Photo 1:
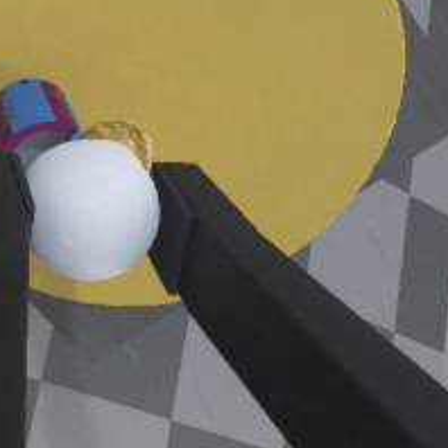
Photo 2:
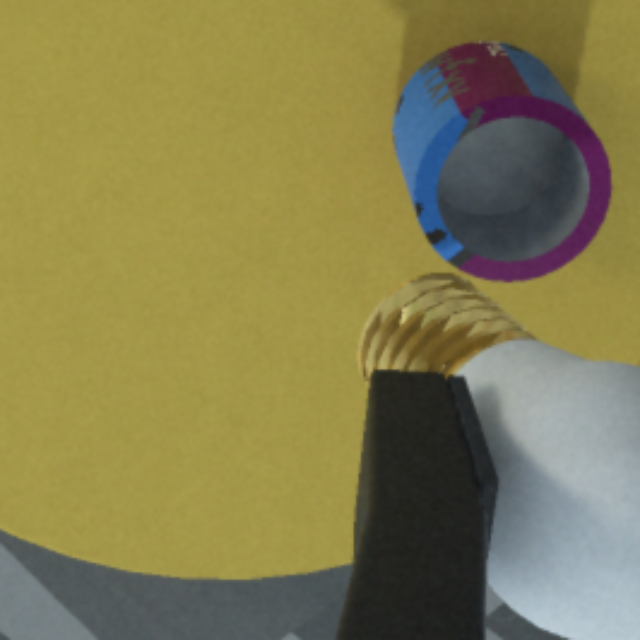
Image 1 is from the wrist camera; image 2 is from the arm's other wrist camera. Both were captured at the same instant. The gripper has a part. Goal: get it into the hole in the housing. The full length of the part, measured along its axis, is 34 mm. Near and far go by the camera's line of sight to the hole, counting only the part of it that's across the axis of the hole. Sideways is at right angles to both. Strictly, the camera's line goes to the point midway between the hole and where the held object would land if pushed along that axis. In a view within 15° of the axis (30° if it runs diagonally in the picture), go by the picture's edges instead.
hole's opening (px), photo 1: (46, 163)
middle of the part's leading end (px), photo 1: (117, 151)
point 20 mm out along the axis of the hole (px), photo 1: (69, 225)
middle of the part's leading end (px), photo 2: (419, 336)
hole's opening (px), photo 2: (512, 190)
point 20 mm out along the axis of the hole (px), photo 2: (555, 275)
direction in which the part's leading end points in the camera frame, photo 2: [-0.38, -0.41, 0.83]
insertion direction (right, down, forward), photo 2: [0.03, -0.33, 0.94]
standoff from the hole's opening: 11.5 mm
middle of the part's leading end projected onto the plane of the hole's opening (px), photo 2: (404, 283)
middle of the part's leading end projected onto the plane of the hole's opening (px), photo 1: (100, 120)

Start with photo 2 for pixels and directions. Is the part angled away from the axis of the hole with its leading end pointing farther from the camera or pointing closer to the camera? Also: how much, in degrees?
closer, 16°

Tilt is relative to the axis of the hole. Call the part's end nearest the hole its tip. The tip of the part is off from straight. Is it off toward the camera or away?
toward

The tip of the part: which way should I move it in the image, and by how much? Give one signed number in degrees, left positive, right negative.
-20°

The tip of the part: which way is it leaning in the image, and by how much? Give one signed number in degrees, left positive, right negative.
20°

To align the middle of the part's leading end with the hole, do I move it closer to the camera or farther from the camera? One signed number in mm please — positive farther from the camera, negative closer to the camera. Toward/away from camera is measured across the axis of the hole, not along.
-4.5

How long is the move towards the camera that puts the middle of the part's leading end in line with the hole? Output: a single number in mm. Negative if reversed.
4.5

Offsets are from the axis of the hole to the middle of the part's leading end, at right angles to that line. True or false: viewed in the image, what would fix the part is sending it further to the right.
True

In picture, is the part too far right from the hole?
No
